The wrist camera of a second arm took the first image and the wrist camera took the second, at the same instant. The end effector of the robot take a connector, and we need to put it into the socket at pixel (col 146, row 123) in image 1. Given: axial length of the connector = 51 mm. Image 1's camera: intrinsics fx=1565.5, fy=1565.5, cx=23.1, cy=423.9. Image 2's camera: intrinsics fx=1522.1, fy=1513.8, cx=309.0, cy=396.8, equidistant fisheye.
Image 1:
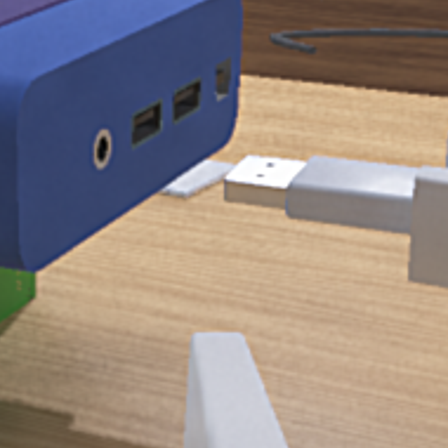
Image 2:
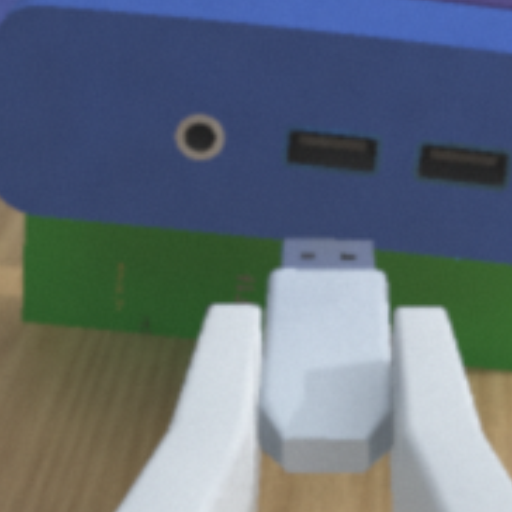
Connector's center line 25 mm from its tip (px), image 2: (326, 340)
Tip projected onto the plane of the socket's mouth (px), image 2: (328, 204)
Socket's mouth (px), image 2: (332, 150)
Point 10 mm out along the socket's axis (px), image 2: (331, 176)
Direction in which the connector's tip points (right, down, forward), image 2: [0.02, -0.50, 0.87]
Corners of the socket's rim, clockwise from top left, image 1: (132, 117), (161, 101), (160, 129), (132, 145)
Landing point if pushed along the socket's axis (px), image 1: (147, 167)
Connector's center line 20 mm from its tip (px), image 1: (342, 192)
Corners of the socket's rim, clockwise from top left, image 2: (289, 129), (378, 138), (374, 172), (285, 163)
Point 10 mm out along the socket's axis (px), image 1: (197, 129)
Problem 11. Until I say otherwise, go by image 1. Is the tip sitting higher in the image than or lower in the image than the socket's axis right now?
Lower
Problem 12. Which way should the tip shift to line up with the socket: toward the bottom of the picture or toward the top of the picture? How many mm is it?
7.9 mm up
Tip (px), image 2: (327, 254)
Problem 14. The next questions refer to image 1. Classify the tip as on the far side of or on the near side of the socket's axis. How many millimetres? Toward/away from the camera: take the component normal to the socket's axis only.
2.8 mm to the far side
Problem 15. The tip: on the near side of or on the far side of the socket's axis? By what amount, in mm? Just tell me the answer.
2.8 mm to the far side
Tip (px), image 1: (235, 178)
